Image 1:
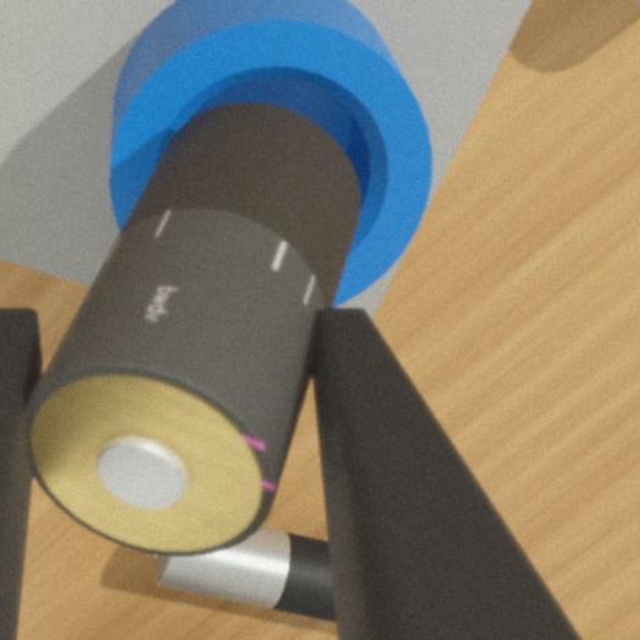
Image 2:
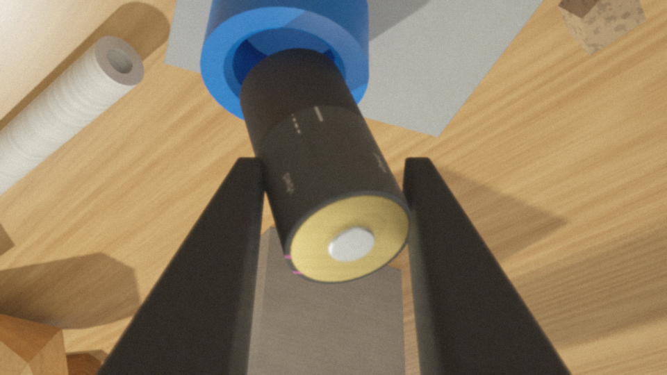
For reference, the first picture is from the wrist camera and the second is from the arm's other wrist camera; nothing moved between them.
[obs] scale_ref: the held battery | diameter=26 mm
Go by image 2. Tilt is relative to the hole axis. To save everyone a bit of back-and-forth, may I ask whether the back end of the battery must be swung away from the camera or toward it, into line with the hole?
Away
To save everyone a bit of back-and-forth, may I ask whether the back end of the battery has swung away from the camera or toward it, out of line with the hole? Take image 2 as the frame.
Toward
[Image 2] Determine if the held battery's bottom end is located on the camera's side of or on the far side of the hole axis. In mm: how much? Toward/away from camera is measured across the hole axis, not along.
Far side, 0.5 mm
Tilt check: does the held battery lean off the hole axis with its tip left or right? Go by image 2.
Left
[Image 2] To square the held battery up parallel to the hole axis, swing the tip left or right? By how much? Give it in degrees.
Right, 16°
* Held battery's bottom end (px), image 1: [258, 193]
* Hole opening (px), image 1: [270, 181]
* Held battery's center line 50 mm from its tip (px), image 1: [143, 468]
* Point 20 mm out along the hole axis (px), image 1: [286, 248]
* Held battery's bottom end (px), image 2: [291, 93]
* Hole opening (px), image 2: [284, 75]
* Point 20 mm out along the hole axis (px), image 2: [278, 136]
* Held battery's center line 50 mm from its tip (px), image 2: [350, 241]
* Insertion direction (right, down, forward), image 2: [0.03, -0.81, 0.58]
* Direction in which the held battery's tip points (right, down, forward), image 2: [-0.27, -0.67, 0.69]
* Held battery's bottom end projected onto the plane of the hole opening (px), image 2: [293, 77]
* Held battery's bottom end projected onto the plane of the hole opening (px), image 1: [255, 176]
